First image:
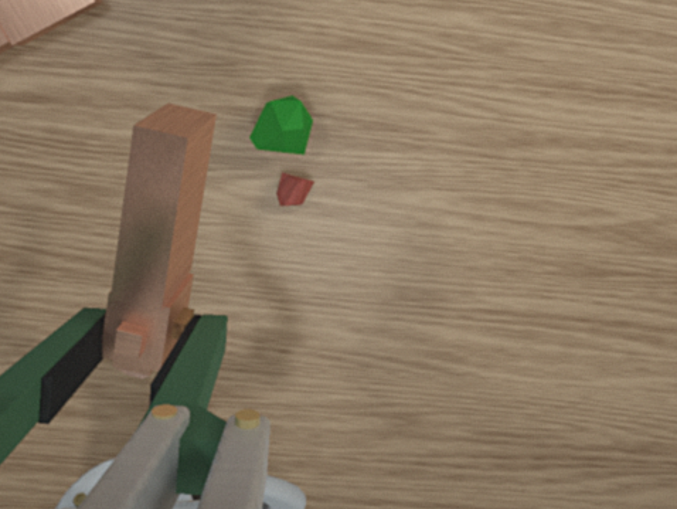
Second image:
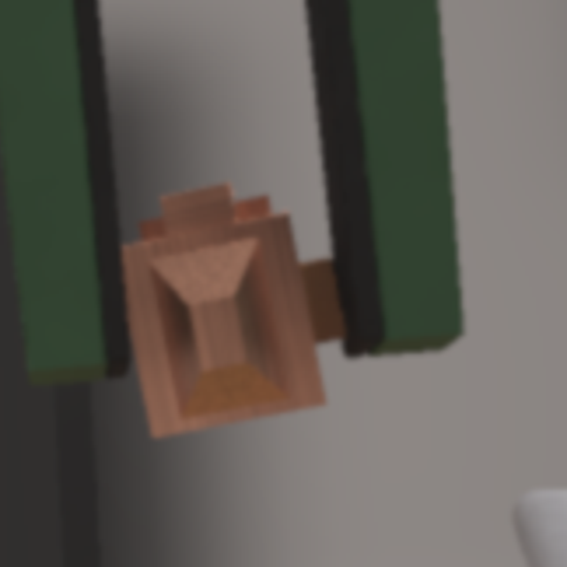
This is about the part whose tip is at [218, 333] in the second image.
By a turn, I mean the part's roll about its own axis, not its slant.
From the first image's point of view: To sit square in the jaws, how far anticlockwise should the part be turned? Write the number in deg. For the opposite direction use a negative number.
7
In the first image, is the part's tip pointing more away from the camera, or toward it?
away
